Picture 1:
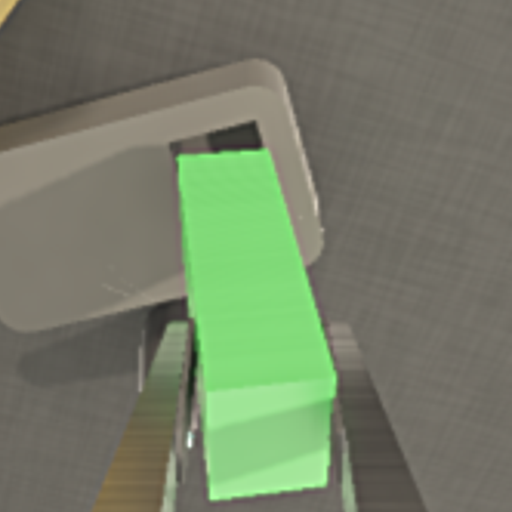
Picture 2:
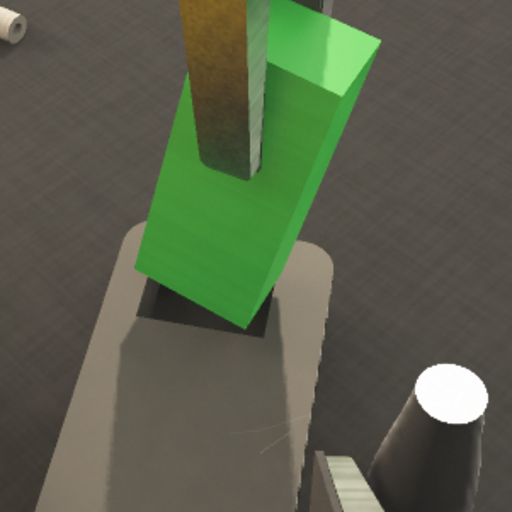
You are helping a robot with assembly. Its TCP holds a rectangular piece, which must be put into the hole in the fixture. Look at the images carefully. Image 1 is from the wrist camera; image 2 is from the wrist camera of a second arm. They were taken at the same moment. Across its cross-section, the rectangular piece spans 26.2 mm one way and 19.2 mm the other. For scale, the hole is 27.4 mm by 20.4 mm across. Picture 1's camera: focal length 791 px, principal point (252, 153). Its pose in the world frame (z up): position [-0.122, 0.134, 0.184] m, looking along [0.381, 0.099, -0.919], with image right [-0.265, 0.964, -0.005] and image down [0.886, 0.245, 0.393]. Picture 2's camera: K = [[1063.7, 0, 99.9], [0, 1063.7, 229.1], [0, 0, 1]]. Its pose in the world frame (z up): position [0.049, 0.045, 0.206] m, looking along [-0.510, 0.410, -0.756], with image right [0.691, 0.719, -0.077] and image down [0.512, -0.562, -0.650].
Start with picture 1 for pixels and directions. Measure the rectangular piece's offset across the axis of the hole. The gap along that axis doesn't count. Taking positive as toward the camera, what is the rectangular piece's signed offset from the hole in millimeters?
-1 mm
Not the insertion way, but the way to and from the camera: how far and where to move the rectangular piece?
1 mm closer to the camera
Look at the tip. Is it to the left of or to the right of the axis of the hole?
left
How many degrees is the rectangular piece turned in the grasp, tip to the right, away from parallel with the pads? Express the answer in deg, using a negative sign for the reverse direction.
-9
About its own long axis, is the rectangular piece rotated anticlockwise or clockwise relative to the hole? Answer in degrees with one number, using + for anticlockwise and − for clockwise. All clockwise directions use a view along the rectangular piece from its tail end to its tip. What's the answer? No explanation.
-15
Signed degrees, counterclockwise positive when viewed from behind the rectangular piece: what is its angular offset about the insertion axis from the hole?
-15
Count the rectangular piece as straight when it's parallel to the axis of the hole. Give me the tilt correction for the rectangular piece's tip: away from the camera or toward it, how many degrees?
Away from the camera, 10°
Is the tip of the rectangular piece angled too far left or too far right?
Too far left
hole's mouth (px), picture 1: (229, 185)
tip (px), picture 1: (224, 203)
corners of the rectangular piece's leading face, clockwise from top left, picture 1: (177, 156), (268, 149), (266, 245), (182, 252)
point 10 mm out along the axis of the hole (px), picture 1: (227, 205)
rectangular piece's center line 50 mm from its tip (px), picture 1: (258, 381)
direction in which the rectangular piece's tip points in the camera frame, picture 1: [-0.14, -0.55, 0.83]
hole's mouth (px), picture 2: (208, 289)
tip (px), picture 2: (209, 270)
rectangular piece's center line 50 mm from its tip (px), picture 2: (272, 88)
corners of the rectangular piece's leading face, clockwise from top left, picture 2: (175, 216), (282, 272), (245, 329), (133, 268)
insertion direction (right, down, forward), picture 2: [0.08, 0.65, 0.76]
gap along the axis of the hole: 8 mm
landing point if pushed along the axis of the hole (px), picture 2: (209, 292)
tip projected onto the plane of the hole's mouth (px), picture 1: (225, 187)
